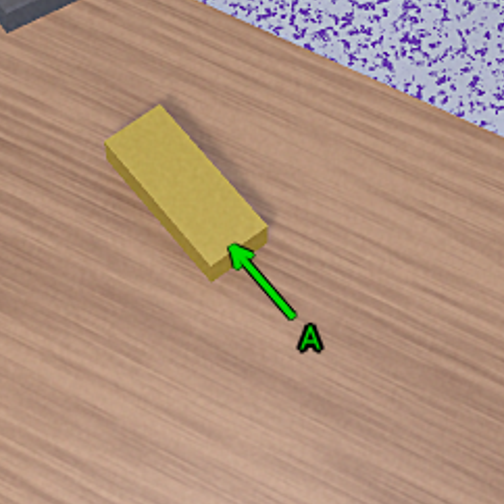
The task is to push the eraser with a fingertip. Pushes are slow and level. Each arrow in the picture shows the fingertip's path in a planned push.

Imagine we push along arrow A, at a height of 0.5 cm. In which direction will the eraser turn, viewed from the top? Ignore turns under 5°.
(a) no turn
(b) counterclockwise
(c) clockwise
a
